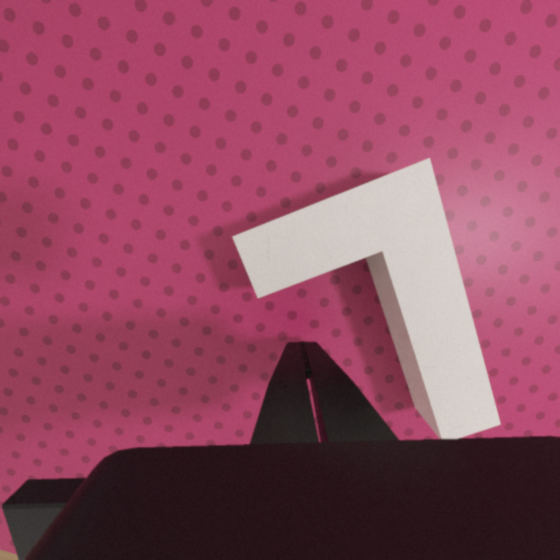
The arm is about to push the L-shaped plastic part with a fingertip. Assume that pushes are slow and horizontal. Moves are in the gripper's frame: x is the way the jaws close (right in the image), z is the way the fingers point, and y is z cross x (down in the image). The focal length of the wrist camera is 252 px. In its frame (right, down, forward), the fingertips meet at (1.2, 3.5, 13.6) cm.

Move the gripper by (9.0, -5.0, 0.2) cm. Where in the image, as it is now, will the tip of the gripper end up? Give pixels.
(478, 246)

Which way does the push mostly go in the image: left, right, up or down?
right

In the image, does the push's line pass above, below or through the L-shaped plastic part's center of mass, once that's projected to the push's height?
Below it

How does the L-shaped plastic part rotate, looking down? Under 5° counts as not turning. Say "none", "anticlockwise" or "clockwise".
anticlockwise

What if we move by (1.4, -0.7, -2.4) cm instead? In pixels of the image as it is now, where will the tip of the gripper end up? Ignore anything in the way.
(338, 353)
